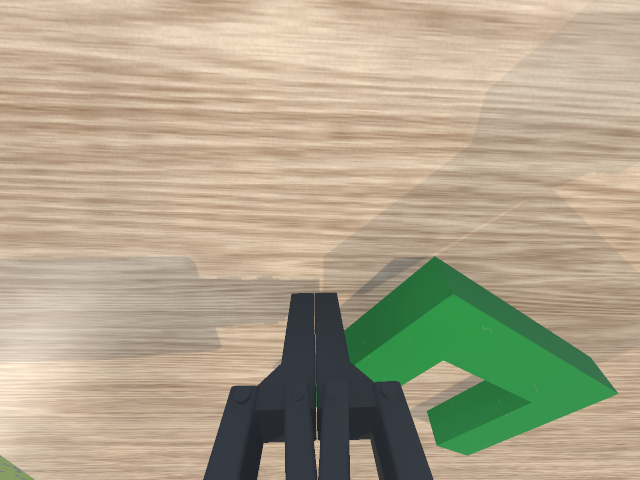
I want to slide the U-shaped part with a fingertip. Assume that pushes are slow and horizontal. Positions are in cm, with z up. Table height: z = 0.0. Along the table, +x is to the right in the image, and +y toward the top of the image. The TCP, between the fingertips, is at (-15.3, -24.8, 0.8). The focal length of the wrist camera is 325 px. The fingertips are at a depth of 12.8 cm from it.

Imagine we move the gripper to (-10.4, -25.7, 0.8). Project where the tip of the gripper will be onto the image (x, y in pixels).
(433, 323)

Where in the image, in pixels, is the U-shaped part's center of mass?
(468, 371)

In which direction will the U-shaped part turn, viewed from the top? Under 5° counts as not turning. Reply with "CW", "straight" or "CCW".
CW
